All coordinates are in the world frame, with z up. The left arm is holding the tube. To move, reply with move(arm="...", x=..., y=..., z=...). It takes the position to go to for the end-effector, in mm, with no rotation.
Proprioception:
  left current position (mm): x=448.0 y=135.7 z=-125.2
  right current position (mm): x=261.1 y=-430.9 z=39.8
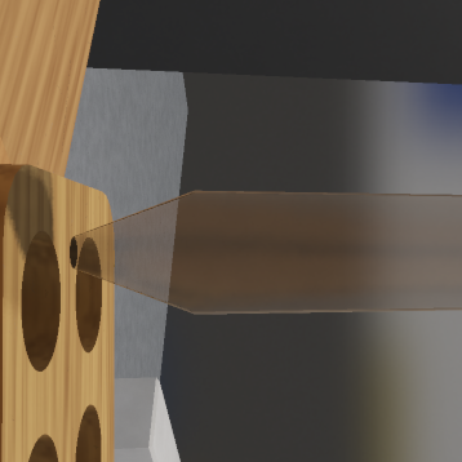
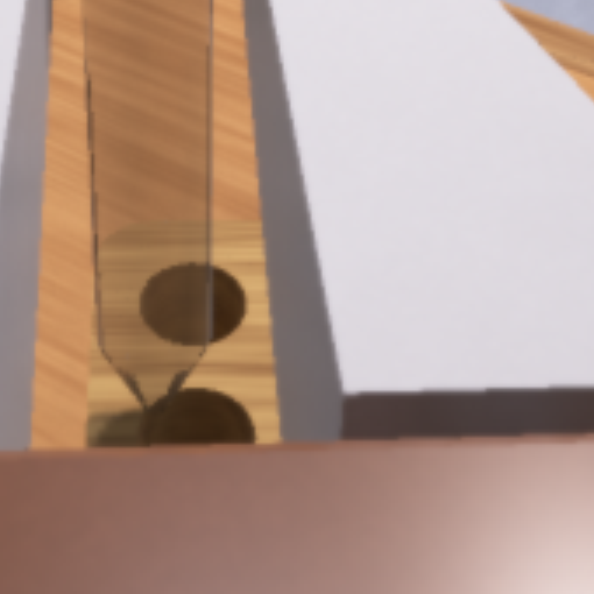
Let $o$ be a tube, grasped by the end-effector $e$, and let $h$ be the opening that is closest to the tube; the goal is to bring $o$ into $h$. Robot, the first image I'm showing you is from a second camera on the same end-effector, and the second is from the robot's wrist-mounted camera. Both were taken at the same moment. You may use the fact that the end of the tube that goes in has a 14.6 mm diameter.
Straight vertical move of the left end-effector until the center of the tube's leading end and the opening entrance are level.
move(arm="left", x=448.0, y=135.7, z=-127.5)
